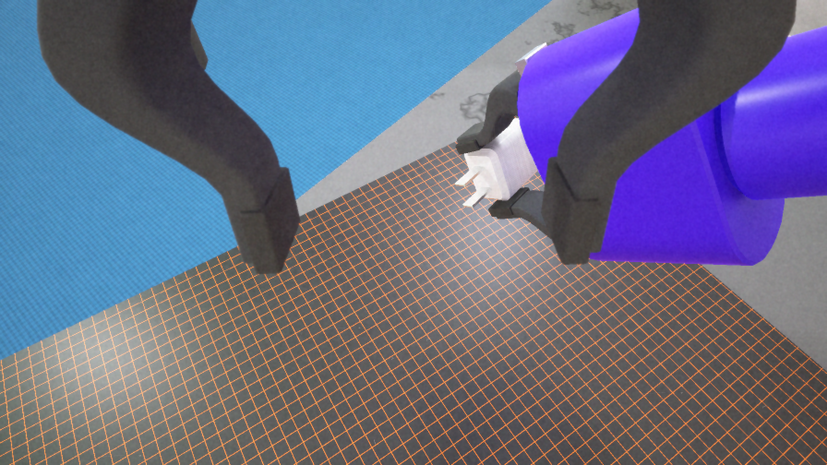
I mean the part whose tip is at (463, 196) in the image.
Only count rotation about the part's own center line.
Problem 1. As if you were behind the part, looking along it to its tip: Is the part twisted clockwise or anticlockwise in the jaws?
anticlockwise
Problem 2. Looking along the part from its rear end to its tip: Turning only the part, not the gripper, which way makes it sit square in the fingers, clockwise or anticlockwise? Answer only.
clockwise
